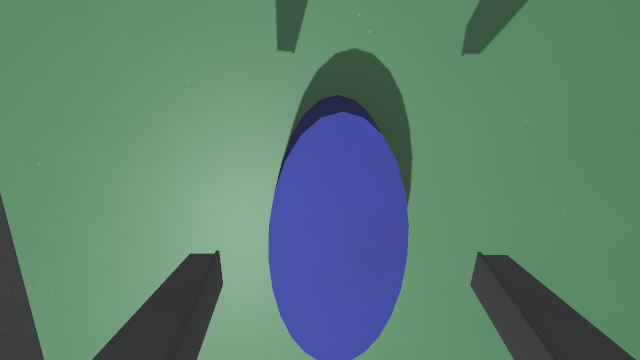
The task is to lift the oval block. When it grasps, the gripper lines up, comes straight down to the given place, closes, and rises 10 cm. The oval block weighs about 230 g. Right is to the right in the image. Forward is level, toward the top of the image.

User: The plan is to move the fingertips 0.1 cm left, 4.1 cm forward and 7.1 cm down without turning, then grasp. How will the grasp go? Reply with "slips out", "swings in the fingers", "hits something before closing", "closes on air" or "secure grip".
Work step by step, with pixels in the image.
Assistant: Open fingertips: (248, 80) and (420, 82)
Their height above the table: 2.2 cm
Way in: clear.
Between the pads: nothing. They close 0.4 cm to the side of it.
Answer: closes on air

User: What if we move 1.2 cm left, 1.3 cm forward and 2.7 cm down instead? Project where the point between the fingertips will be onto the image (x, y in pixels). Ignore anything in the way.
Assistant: (306, 187)

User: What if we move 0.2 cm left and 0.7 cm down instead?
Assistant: (338, 253)

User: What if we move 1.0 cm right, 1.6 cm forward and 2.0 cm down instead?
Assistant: (374, 188)

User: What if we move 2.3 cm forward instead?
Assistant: (351, 194)

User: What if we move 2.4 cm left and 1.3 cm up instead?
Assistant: (258, 299)

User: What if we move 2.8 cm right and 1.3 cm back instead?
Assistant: (438, 302)

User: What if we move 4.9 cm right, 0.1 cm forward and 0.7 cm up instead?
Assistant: (532, 278)
